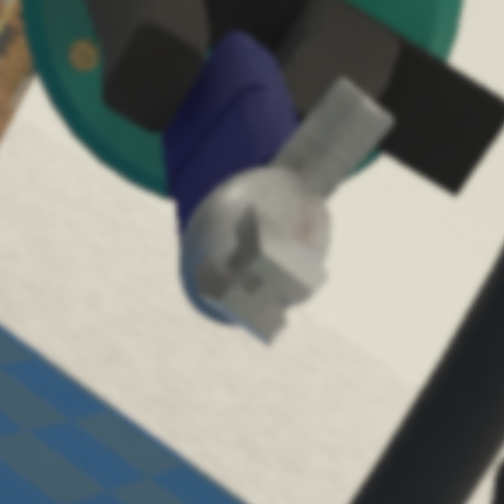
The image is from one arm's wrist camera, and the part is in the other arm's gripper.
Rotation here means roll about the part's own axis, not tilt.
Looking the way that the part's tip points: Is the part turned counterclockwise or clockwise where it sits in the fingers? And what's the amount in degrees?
8° counterclockwise

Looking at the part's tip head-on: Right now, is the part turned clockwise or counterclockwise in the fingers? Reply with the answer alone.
clockwise

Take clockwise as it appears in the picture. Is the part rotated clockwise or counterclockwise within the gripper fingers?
clockwise
